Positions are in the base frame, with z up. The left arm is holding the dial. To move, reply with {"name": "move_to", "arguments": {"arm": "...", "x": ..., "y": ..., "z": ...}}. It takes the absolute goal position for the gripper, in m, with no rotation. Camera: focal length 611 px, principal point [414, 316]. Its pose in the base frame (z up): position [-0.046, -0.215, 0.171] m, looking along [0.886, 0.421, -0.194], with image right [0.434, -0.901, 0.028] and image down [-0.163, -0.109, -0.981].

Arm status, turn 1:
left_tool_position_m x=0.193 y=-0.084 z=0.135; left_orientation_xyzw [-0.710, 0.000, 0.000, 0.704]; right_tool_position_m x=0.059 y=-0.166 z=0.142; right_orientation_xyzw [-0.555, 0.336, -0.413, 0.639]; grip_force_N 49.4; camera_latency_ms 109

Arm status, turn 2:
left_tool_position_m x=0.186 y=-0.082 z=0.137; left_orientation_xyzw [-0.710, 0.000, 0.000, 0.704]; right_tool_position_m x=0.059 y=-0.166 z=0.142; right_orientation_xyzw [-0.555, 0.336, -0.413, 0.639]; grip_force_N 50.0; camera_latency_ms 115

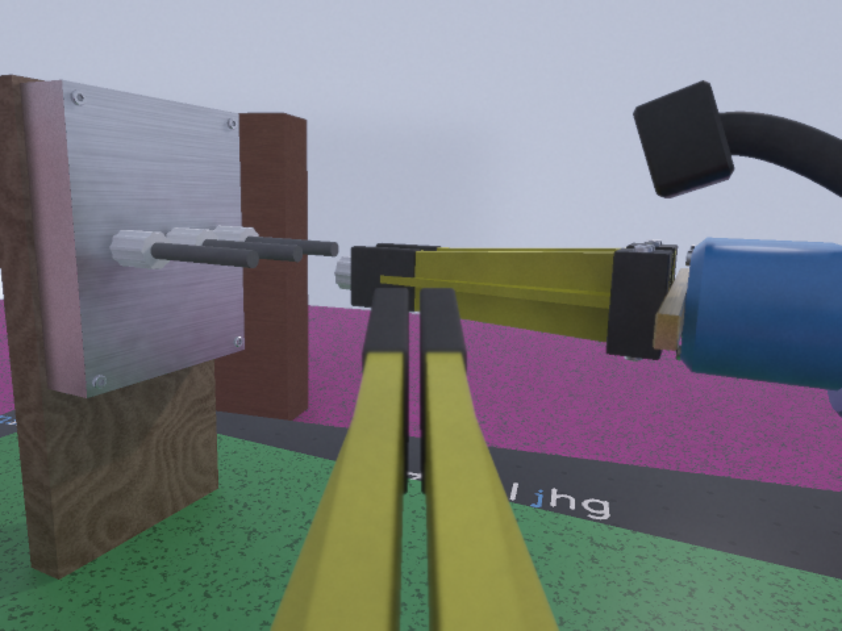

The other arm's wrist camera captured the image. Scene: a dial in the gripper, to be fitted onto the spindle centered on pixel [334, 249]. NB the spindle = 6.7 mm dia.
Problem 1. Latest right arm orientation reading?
[-0.555, 0.336, -0.413, 0.639]
